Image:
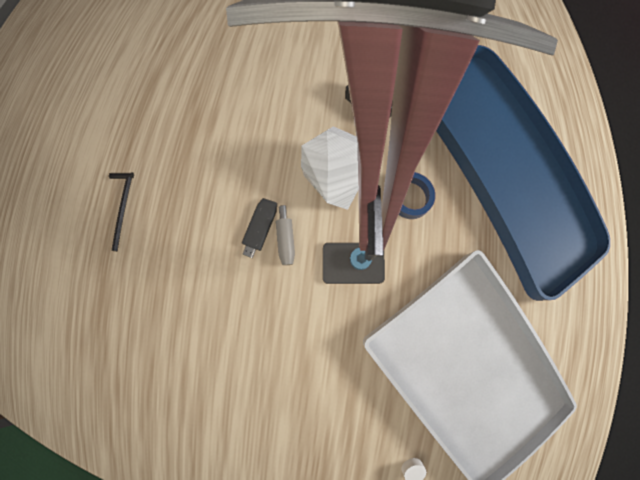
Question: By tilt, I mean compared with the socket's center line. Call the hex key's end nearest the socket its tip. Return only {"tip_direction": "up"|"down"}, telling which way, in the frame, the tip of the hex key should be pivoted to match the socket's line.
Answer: {"tip_direction": "down"}

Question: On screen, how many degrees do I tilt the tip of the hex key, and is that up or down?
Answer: 4.9°, down

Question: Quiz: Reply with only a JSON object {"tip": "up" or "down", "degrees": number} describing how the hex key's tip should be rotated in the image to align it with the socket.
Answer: {"tip": "down", "degrees": 4.9}

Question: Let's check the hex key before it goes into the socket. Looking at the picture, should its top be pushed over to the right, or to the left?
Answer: Right

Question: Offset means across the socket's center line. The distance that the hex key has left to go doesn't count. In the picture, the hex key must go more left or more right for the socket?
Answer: More left

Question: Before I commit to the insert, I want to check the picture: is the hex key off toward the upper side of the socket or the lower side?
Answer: It's off toward the lower side in the picture.

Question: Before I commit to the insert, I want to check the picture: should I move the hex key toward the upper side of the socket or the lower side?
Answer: Move it toward the upper side in the picture.

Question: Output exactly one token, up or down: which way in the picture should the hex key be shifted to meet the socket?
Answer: up
